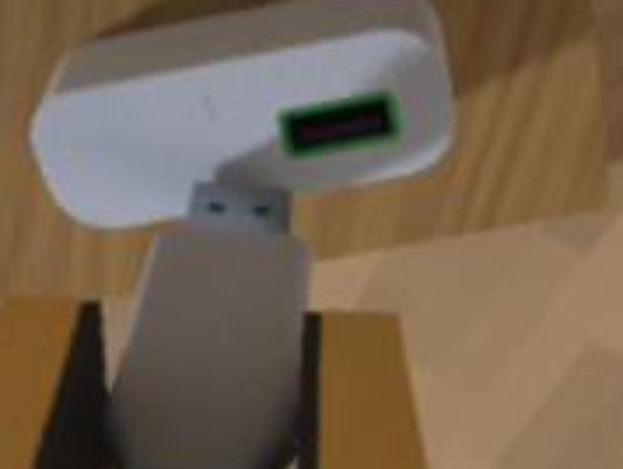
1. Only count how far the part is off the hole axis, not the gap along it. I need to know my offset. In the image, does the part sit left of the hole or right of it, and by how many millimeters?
Left of it, 11 mm
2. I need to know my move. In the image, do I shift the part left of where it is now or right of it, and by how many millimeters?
Right of it, 11 mm
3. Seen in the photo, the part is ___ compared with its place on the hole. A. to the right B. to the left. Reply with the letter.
B
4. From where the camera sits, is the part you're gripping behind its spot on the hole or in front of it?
Behind
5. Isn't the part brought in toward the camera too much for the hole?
No
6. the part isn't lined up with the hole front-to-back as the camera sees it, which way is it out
back, away from the camera
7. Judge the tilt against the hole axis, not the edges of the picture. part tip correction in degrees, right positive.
-2
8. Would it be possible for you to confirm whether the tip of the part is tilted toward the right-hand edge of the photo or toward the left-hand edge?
It is tilted toward the right-hand edge.
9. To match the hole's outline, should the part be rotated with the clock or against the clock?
against
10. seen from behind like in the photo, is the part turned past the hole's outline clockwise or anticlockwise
clockwise
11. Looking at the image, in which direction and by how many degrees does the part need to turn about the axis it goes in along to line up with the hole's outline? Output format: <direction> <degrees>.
counterclockwise 16
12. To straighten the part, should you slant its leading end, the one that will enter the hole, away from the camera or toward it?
away
